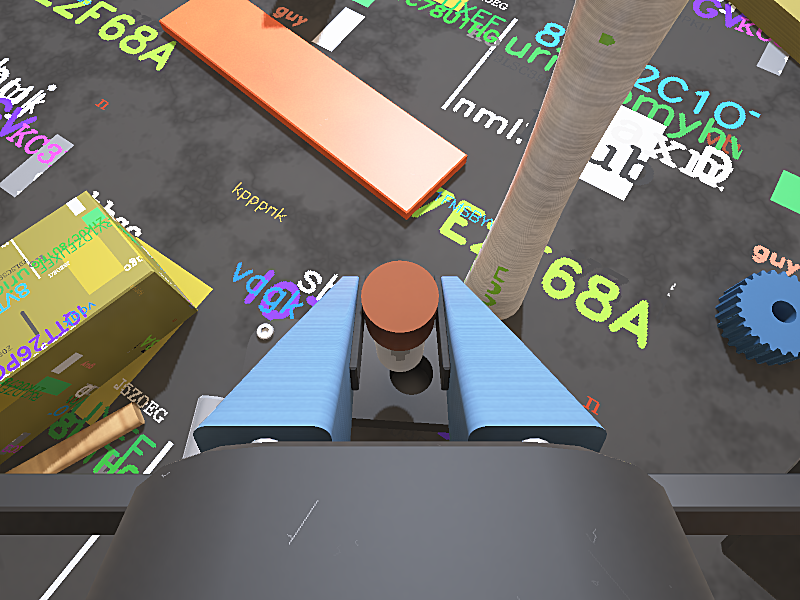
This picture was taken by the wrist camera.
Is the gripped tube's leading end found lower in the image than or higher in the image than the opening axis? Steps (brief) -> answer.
Lower end at (399, 349), opening at (411, 372)
Gap along the axis ≈ 21.6 mm
Pushed straight in, it lands at (399, 367)
Its miss has a component of 5.6 px up in the image
Scale that way ≈ 2.93 px/mm
Offset = 5.6 / 2.93 = 1.9 mm
Final answer: Higher
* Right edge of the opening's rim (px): (433, 372)
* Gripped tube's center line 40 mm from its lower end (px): (399, 299)
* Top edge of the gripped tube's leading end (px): (399, 329)
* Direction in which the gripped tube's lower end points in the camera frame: [0.00, 0.37, 0.93]
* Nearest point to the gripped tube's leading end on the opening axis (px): (412, 356)
